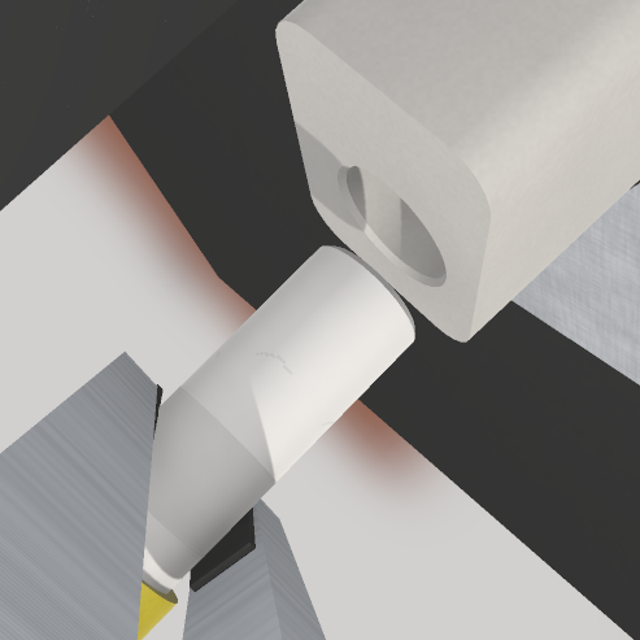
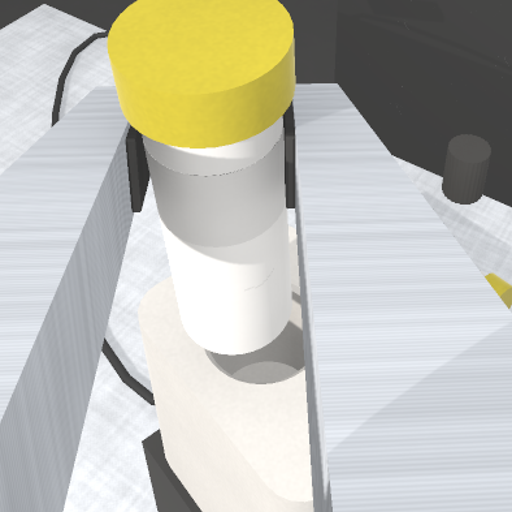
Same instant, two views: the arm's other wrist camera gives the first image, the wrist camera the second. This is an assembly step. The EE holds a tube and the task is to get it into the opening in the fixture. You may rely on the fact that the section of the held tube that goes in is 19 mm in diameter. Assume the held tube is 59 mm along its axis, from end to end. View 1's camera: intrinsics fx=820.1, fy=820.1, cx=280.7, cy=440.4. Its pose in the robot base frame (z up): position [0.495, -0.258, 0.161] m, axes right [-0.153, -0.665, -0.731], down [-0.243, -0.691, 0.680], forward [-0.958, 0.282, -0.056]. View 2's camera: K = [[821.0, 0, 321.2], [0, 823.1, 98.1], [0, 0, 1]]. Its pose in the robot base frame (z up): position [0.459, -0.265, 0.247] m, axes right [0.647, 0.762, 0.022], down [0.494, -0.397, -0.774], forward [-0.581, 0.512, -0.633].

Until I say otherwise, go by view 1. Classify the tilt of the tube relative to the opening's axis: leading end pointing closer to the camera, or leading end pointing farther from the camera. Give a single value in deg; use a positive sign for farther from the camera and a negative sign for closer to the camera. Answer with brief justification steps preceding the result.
If it were straight, the tube would be seen about 75° from end-on
It's seen about 73° from end-on
Its tail end leans 75 - 73 = 2° closer to the camera, so its leading end points farther from the camera
So: 2

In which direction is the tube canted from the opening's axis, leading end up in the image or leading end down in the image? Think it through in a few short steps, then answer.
Leading end at (370, 291)
30 mm back along its center line: (222, 440)
If it were straight, that would be at (216, 433)
The difference has a component of 9.0 px down in the image
At about 7.11 px/mm, that's 9.0 / 7.11 = 1.3 mm
Its tail end leans asin(1.3 / 30) = 2° that way, so its leading end points up in the image
So: Up
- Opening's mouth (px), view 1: (390, 228)
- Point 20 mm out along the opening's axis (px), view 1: (289, 321)
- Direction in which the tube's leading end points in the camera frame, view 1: [0.70, -0.71, 0.09]
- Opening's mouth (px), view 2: (263, 328)
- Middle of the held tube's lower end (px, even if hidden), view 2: (236, 308)
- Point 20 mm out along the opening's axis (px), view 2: (260, 255)
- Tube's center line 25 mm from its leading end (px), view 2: (224, 212)
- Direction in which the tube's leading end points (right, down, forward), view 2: [0.01, 0.74, 0.67]
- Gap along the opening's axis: 8.5 mm
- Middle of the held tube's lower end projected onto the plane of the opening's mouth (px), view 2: (239, 337)
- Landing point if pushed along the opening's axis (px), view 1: (413, 251)

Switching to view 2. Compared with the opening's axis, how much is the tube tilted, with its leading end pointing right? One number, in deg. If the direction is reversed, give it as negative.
2

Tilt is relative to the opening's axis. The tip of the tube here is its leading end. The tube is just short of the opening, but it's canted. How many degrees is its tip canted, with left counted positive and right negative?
-2°
